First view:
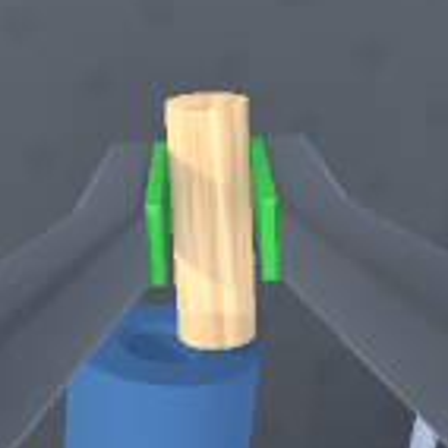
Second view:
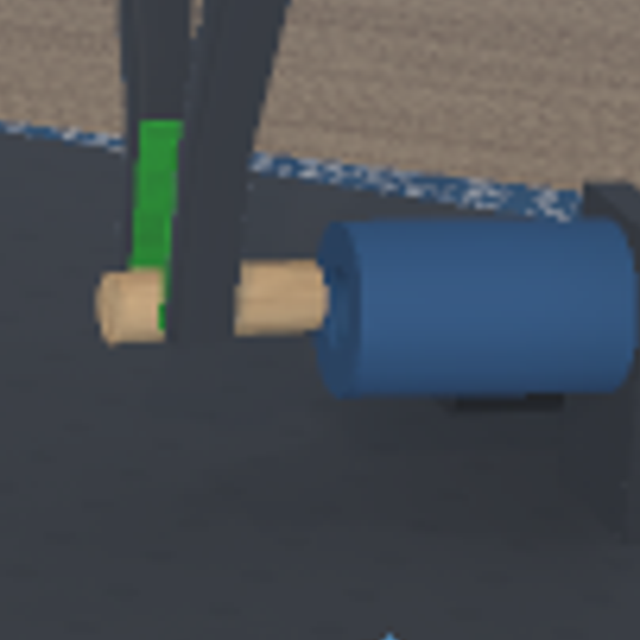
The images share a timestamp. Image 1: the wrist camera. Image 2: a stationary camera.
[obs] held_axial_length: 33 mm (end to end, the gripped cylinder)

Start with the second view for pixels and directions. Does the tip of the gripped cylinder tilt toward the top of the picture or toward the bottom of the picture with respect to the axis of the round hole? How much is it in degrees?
up, 3°

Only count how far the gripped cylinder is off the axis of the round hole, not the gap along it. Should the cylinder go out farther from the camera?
No

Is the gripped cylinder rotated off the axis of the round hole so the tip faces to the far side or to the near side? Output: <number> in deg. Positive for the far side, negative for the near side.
7

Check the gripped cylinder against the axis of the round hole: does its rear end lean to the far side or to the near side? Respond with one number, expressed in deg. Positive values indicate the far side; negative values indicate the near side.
-7

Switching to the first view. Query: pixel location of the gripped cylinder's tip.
(217, 333)

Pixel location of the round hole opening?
(165, 341)

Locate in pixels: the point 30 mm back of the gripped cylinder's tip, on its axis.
(207, 123)

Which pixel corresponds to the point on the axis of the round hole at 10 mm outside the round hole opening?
(170, 275)

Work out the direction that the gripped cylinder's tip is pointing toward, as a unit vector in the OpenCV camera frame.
[0.05, 0.97, 0.26]

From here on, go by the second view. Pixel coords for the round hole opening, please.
(336, 308)

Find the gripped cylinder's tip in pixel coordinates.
(312, 295)

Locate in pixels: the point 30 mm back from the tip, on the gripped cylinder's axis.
(129, 306)

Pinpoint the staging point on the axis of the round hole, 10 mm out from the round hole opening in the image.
(273, 309)

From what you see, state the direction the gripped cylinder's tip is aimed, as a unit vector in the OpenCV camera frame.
[0.90, -0.01, 0.43]

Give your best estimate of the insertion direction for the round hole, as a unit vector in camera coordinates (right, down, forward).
[0.95, 0.03, 0.30]

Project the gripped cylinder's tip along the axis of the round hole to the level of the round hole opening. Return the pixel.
(324, 295)

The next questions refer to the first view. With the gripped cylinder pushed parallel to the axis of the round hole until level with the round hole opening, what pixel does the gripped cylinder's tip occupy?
(216, 345)
